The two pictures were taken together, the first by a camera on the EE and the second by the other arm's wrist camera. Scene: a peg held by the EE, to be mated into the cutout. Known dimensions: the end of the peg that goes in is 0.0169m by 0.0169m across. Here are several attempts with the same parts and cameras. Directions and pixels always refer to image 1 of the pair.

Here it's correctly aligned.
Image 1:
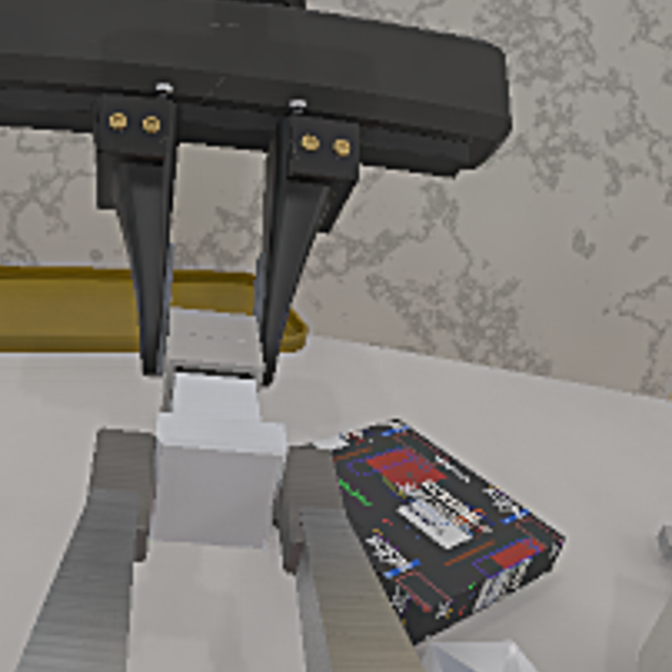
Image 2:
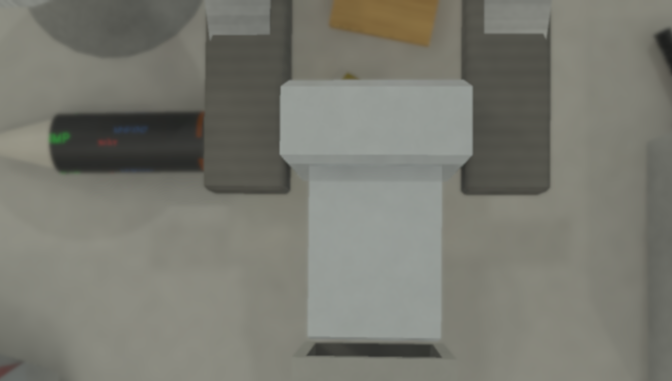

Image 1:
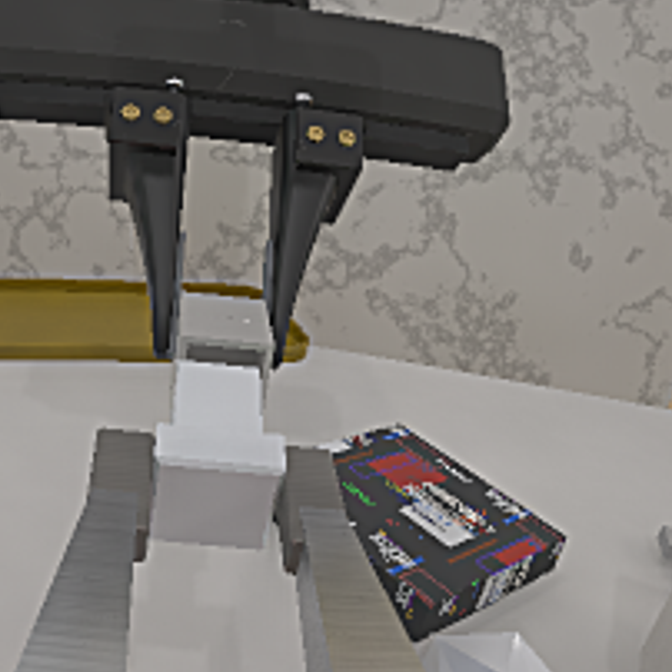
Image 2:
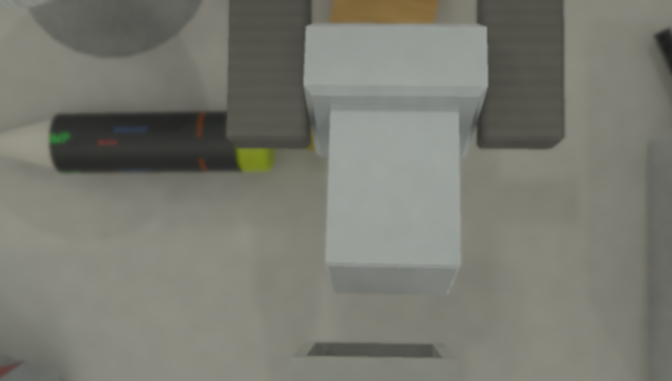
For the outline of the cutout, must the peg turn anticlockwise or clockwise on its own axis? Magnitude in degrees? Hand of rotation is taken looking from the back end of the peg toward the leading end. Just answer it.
0.0 deg
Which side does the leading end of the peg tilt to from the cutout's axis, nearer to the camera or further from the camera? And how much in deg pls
nearer, 13.8 deg
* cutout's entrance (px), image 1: (221, 382)
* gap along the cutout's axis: 0.9 cm

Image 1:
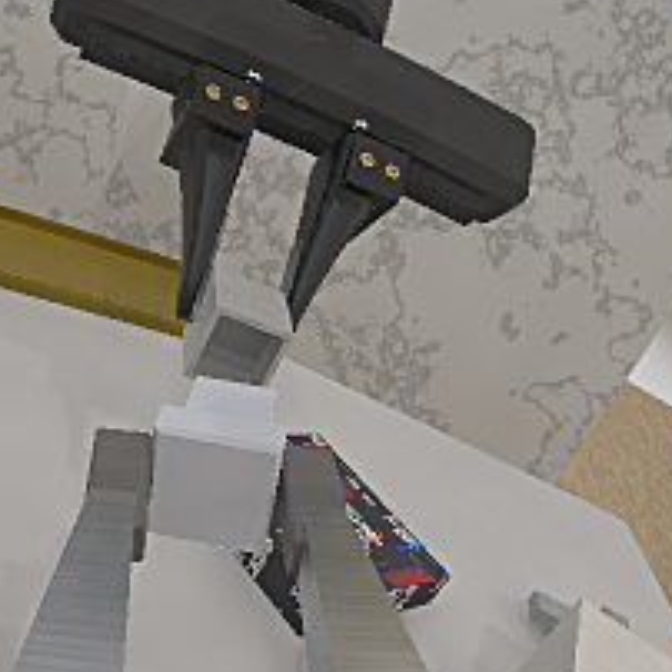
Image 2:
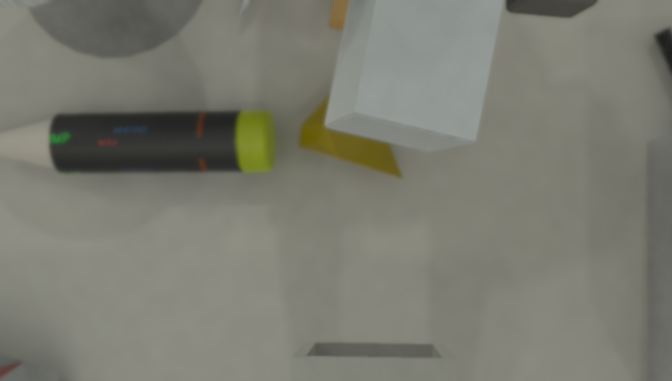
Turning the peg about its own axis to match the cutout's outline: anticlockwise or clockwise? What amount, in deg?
clockwise, 16.7 deg
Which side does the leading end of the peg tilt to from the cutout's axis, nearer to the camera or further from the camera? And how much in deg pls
further, 5.7 deg
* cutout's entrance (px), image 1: (238, 355)
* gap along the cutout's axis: 2.9 cm

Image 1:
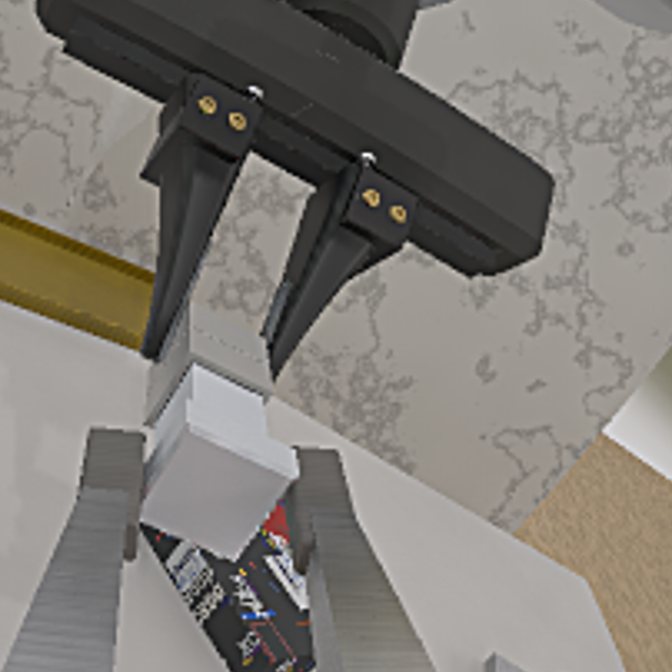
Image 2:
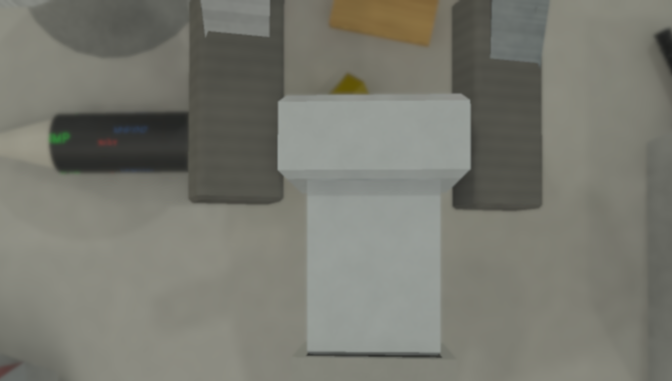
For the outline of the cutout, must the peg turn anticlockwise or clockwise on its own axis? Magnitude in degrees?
0.0 deg
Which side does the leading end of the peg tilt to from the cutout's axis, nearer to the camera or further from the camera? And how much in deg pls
nearer, 0.2 deg
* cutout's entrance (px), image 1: (208, 409)
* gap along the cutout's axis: 0.0 cm

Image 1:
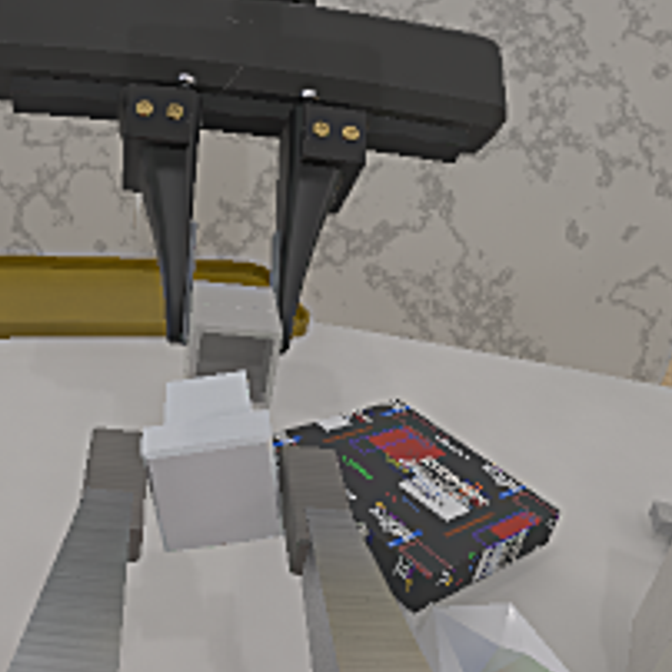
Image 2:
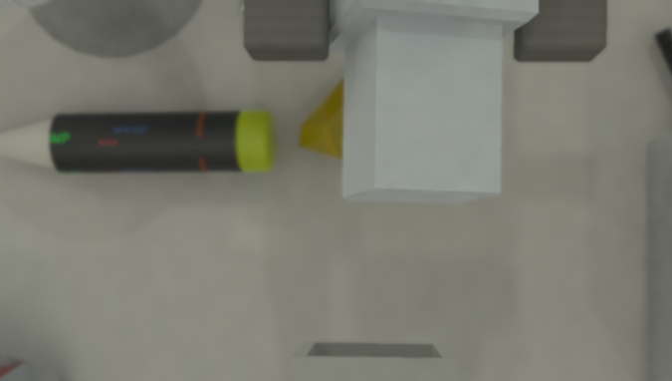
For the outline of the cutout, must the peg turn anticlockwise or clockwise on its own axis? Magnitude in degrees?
clockwise, 16.2 deg
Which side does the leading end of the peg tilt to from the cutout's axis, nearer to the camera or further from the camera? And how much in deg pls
further, 0.2 deg
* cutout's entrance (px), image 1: (233, 367)
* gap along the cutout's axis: 2.1 cm
